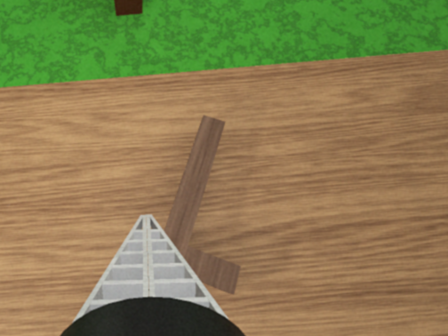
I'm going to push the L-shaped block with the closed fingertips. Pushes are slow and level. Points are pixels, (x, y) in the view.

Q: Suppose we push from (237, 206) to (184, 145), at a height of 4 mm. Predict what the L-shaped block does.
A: It slides, and turns counterclockwise by about 20° (seen from above).
